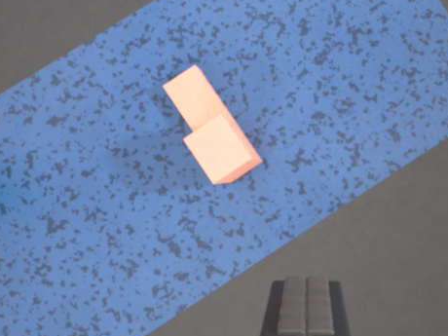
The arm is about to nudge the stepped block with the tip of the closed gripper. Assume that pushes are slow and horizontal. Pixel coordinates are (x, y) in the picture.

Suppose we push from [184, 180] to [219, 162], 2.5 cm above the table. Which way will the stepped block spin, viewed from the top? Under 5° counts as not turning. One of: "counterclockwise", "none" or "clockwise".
counterclockwise
